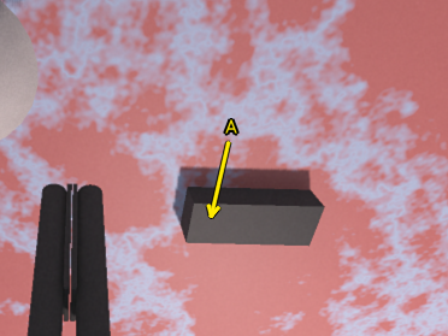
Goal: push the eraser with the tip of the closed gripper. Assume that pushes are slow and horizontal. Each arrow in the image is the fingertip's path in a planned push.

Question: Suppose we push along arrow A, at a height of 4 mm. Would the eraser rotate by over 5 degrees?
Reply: Yes.
